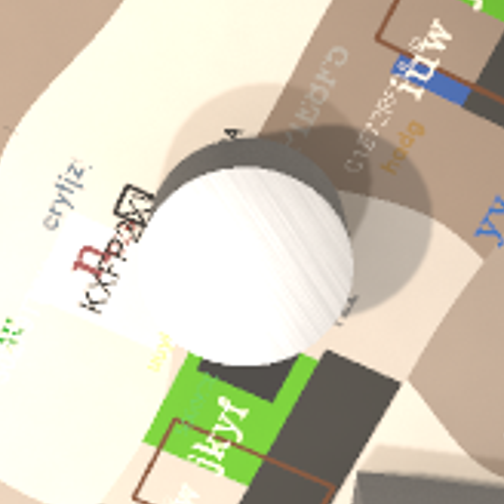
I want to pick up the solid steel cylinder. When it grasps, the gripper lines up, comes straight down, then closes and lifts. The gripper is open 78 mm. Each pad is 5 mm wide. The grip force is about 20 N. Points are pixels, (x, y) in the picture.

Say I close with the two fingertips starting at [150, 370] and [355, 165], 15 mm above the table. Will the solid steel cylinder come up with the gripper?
Yes.
